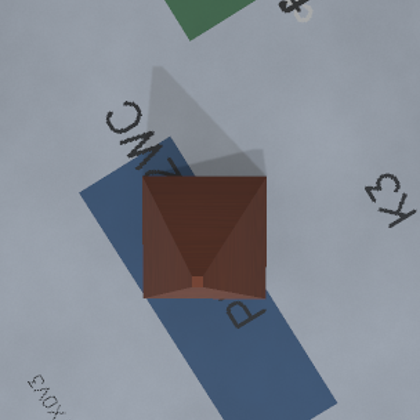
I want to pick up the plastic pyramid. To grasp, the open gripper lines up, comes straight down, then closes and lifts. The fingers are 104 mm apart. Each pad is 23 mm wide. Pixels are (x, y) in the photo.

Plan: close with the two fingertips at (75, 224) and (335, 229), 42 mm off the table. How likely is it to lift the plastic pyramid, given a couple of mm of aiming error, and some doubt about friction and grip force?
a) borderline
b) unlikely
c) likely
c
